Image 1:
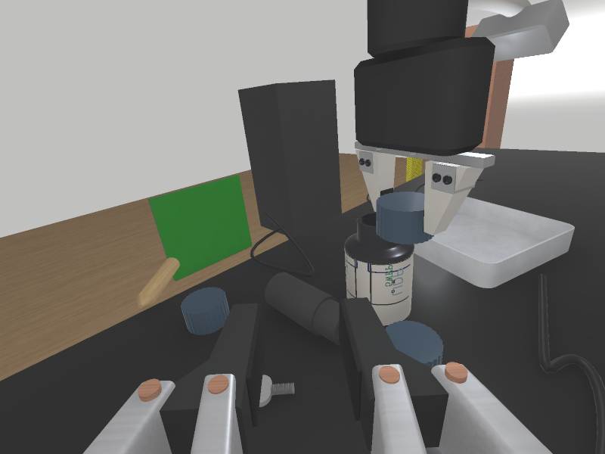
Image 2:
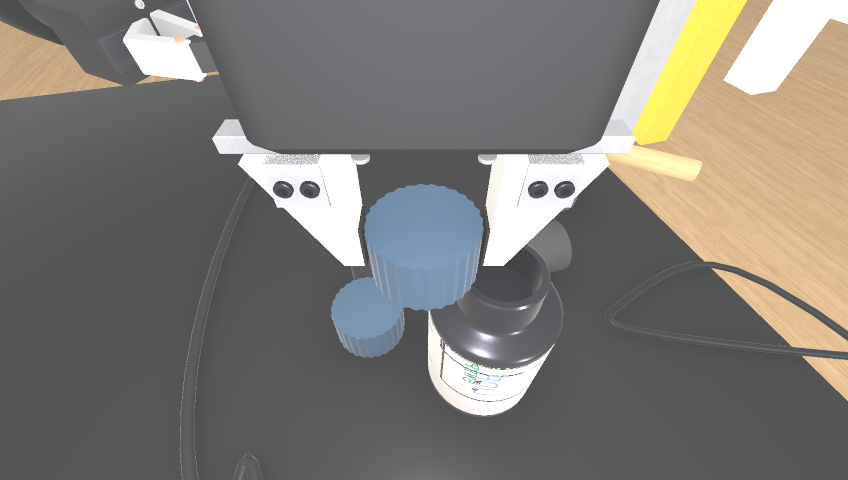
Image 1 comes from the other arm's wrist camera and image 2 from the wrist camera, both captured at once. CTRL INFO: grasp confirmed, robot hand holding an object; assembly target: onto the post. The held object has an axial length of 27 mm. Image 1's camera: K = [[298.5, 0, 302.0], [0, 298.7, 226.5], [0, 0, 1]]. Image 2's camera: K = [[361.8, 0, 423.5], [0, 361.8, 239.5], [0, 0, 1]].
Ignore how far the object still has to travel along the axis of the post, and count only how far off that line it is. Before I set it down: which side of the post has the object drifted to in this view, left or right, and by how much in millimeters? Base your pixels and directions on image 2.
Left, 34 millimeters
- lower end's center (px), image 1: [404, 231]
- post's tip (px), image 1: [378, 219]
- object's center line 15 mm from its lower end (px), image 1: [405, 214]
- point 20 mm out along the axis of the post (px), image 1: [378, 198]
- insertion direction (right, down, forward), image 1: [0.10, 0.91, 0.40]
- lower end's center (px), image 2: [424, 265]
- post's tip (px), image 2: [504, 269]
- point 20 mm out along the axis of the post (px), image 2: [512, 238]
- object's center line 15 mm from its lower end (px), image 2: [424, 242]
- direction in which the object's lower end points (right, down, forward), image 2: [0.02, 0.67, 0.75]
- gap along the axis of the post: 1 mm
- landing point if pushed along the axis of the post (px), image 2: [424, 265]
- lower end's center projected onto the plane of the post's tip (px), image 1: [404, 231]
